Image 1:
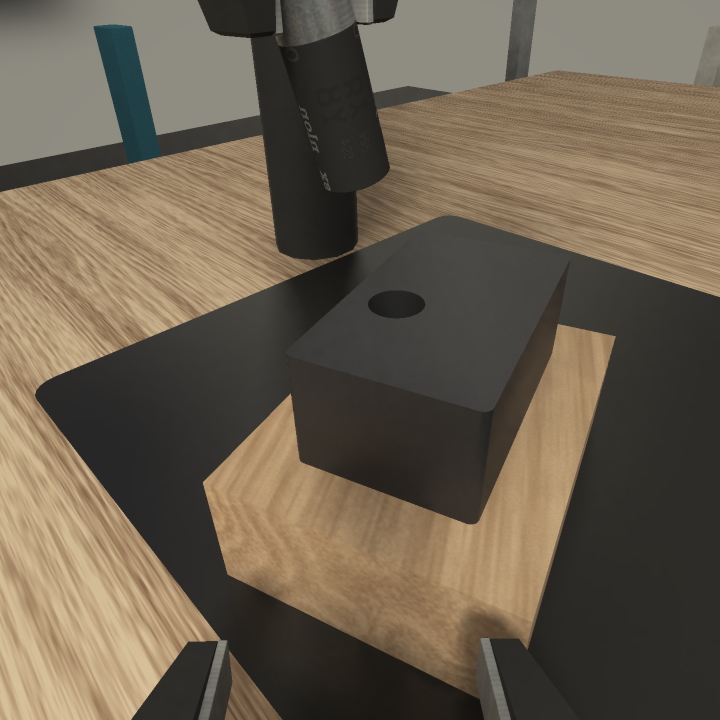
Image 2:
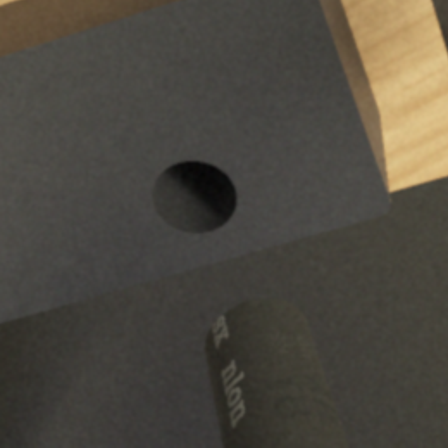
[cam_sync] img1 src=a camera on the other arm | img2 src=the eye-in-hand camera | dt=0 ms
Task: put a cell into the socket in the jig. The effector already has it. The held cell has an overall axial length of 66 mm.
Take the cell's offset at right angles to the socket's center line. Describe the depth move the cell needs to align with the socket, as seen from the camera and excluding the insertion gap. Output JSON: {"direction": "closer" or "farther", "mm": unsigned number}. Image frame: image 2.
{"direction": "farther", "mm": 4}
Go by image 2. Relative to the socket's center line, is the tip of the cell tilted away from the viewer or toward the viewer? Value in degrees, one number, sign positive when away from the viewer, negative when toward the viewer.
-1
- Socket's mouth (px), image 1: [396, 303]
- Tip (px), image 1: [356, 176]
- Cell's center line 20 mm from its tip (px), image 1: [335, 99]
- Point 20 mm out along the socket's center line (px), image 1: [396, 246]
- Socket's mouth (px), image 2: [194, 197]
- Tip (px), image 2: [256, 338]
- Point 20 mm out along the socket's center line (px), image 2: [181, 252]
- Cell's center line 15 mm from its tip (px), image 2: [274, 405]
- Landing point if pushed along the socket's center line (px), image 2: [270, 194]
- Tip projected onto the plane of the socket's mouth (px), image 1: [361, 324]
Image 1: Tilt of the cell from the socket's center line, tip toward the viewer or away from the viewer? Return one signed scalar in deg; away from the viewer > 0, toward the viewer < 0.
8
